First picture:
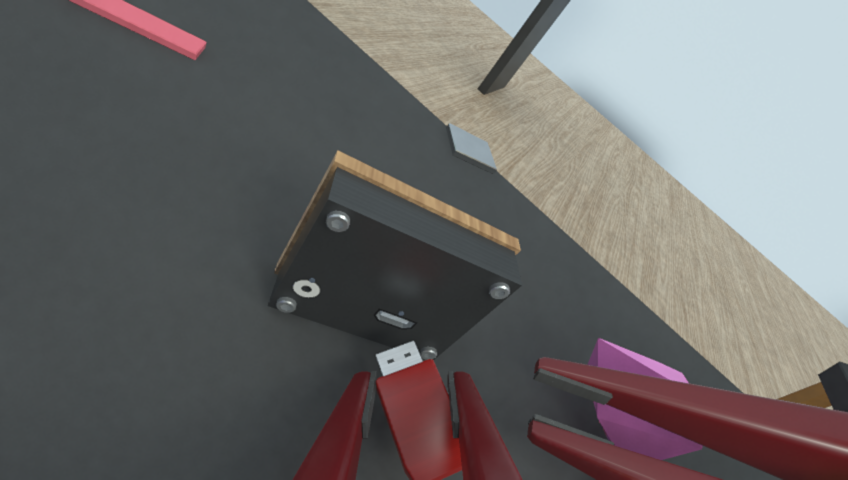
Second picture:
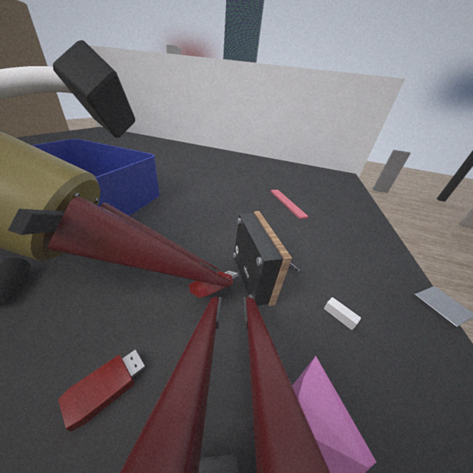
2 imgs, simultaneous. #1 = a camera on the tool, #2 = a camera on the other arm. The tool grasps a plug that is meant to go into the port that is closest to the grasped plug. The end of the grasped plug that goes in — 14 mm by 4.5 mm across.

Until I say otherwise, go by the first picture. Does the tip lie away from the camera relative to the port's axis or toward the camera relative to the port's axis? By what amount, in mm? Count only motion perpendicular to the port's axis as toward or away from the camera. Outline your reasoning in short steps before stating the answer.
The first picture: tip at (395, 350), port at (394, 320)
The second picture: tip at (233, 274), port at (246, 272)
Let g be the gap along the axis, d the offset away from the first picture's camera, and s the offset to the right in the first picture
s ≈ 1.0 mm
In the first picture it looks 10.2 mm out along the axis: 0.81 g + 0.59 d = 10.2
In the second picture it looks 0.1 mm across the axis (down is positive): 0.93 d + 0.37 s = 0.1
Solving: g = 12.8 mm, d = -0.3 mm
So: Toward, 0.3 mm
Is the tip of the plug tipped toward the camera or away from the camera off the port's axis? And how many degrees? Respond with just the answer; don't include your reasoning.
Toward, 6°
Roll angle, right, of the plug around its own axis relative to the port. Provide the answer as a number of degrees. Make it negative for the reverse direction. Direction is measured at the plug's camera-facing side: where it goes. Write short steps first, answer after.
Across its tip, its midline runs from (376, 356) to (413, 343)
Matched to the port, that would run from (378, 351) to (410, 348)
So it's rolled about 31° left
So: -31
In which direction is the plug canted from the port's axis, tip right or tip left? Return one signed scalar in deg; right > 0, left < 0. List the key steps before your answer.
Tip at (395, 350)
30 mm back along its center line: (427, 433)
If it were straight, that would be at (389, 436)
The difference has a component of 38.6 px right
At about 3.26 px/mm, that's 38.6 / 3.26 = 11.8 mm
Its back end leans asin(11.8 / 30) = 23° that way, so its tip points left
So: -23
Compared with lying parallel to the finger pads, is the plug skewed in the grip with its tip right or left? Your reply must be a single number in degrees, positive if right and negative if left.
-22
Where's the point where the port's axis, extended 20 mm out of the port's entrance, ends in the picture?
(390, 368)
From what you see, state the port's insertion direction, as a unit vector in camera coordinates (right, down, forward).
[0.01, -0.69, 0.72]
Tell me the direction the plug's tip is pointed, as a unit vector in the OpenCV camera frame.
[-0.37, -0.73, 0.58]
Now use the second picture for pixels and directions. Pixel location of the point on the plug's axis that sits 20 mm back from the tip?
(216, 281)
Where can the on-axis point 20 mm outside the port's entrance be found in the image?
(226, 274)
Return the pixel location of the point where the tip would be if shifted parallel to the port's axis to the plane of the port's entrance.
(246, 272)
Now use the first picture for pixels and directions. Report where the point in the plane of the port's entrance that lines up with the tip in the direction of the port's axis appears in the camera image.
(396, 320)
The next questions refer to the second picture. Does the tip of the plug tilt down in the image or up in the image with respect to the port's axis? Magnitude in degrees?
Up, 13°
